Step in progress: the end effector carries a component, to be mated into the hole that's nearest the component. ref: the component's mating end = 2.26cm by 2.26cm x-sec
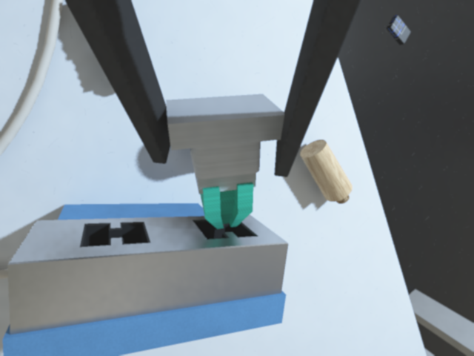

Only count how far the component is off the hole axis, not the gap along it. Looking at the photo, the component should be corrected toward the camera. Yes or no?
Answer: Yes

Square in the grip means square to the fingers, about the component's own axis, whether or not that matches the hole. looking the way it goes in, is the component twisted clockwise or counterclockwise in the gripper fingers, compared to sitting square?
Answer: counterclockwise

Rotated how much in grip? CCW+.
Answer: +18°

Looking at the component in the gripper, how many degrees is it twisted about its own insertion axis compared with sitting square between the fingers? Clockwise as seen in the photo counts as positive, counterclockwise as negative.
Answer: -18°

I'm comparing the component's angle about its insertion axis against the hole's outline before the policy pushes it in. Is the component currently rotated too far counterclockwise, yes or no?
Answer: No.

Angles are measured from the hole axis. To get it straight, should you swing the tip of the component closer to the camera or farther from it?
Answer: closer

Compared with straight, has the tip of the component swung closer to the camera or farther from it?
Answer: farther

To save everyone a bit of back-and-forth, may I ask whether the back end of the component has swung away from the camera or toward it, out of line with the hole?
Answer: Toward

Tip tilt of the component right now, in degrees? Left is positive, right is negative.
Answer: -6°

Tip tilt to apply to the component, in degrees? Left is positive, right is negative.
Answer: +6°

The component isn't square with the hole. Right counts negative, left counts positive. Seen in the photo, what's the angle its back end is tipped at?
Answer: 6°
